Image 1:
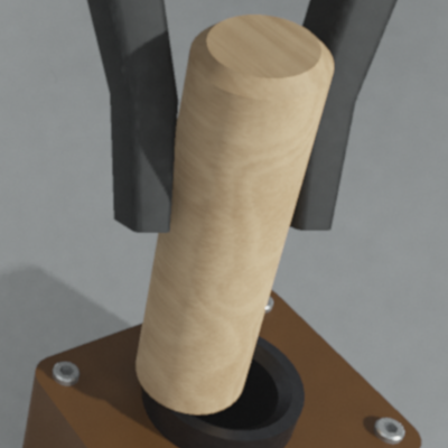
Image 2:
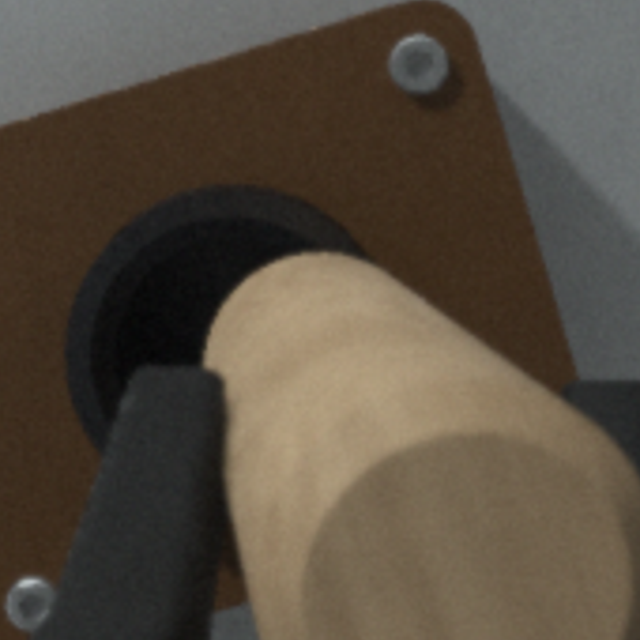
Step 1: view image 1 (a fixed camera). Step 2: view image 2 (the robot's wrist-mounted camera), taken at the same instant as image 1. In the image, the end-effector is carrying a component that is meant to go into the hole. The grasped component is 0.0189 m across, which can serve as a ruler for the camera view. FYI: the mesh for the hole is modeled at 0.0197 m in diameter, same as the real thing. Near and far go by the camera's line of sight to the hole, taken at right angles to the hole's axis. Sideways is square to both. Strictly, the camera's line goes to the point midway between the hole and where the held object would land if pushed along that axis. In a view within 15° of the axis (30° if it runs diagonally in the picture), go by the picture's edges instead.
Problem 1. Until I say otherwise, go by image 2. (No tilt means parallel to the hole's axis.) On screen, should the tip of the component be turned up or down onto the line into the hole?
up
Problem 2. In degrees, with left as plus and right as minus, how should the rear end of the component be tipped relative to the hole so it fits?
+4°
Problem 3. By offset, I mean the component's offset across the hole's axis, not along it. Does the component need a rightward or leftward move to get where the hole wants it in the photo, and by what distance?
Leftward, 7.2 mm
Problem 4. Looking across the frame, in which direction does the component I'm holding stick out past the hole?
To the right.
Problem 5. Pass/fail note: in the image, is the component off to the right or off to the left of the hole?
Off to the right
